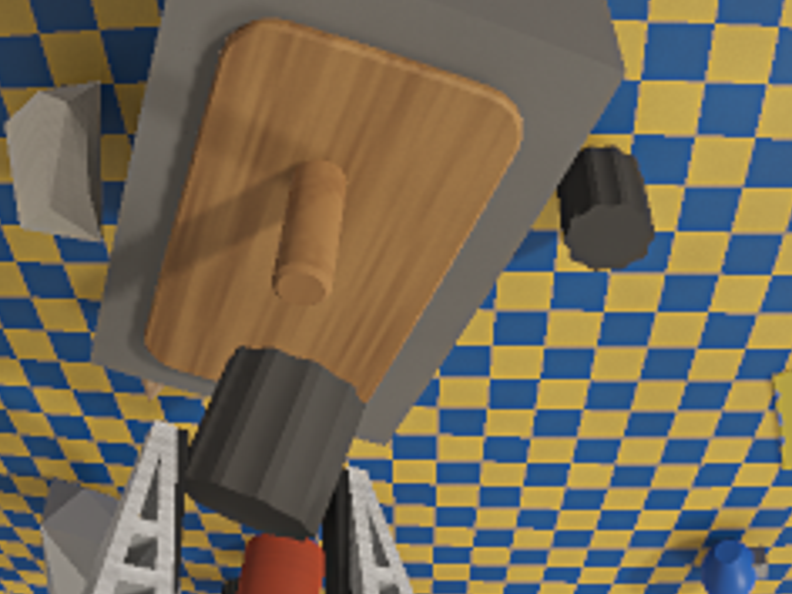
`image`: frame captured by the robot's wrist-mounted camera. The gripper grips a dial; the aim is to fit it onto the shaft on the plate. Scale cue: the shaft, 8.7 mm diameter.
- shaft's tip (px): [301, 289]
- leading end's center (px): [296, 382]
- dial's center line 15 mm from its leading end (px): [255, 483]
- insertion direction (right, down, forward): [0.16, -0.70, 0.70]
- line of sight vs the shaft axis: 47°
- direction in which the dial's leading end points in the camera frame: [0.37, -0.82, 0.44]
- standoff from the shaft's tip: 14 mm
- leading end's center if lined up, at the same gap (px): [287, 366]
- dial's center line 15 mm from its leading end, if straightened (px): [280, 476]
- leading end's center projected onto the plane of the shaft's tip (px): [309, 306]
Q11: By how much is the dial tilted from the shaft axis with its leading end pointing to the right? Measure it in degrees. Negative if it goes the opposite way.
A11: +12
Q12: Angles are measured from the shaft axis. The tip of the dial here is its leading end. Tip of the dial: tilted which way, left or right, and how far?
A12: 12° to the right
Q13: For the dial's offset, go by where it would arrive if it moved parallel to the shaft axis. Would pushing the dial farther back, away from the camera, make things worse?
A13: Yes
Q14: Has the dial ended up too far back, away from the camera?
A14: Yes
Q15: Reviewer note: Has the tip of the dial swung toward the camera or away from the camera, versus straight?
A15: The tip has swung 17° toward the camera.
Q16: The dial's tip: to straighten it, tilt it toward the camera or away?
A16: Away, by 17°.
